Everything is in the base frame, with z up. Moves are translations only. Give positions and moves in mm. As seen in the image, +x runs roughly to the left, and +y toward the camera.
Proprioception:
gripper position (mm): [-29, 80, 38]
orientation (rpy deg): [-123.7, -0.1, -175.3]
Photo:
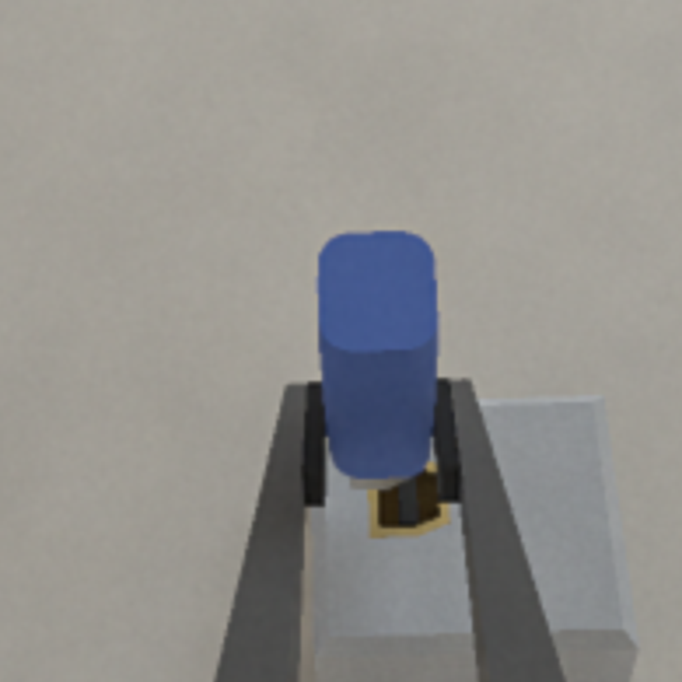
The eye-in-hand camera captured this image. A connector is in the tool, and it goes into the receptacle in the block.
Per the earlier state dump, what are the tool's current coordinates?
[-29, 80, 38]
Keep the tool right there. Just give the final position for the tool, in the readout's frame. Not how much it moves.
[-29, 80, 38]
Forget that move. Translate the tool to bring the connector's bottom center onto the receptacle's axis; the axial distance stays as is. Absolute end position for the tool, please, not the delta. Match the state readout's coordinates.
[-33, 81, 38]
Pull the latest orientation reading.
[-123.7, -0.1, -175.3]
